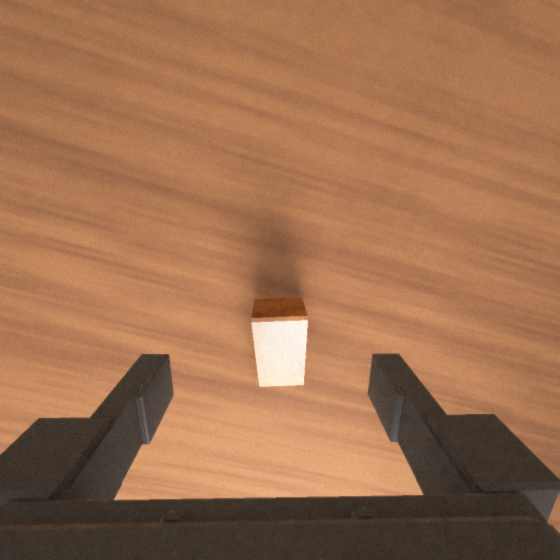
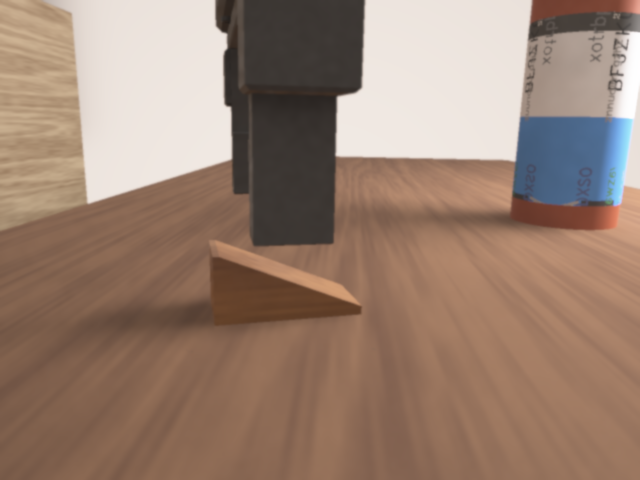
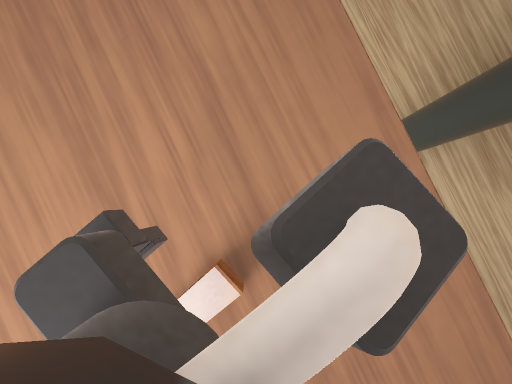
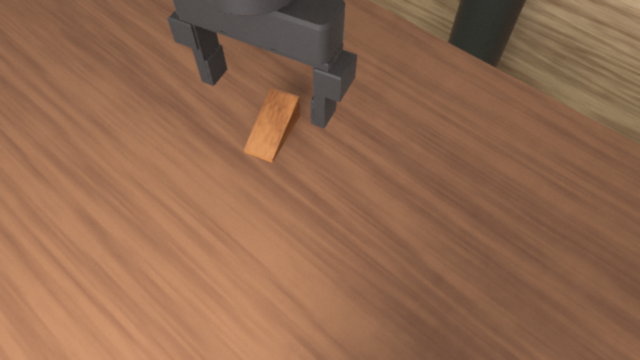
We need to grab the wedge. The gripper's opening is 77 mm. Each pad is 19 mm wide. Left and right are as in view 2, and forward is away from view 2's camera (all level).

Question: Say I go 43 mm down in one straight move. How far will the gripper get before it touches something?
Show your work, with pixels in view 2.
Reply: Path of the gripper's tip: (269, 210) to (269, 337)
Height above the table: 35 mm to -9 mm
After 36 mm, a finger hits the table at (236, 280).
Answer: About 36 mm
